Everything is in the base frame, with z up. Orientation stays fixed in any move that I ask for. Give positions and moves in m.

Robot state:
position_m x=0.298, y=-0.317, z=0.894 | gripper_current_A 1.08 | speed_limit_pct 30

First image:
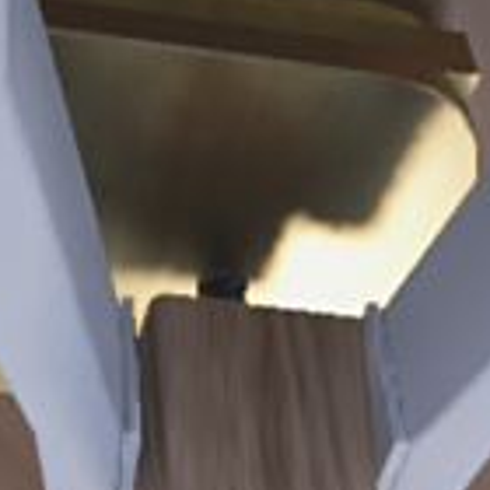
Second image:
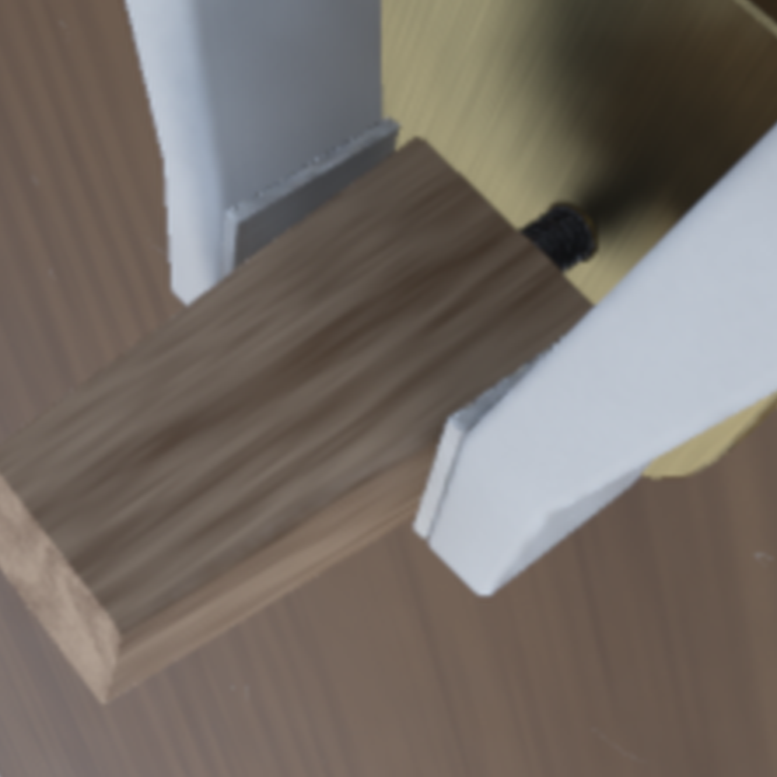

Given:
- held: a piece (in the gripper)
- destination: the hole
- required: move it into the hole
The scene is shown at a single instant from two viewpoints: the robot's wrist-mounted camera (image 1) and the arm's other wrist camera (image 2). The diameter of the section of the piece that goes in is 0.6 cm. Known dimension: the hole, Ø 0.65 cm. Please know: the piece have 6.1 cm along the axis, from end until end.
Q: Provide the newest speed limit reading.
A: 30%

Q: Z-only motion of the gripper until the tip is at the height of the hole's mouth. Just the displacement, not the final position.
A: x=0.000, y=0.000, z=0.000

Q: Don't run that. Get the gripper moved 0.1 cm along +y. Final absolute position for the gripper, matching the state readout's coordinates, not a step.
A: x=0.298, y=-0.316, z=0.894
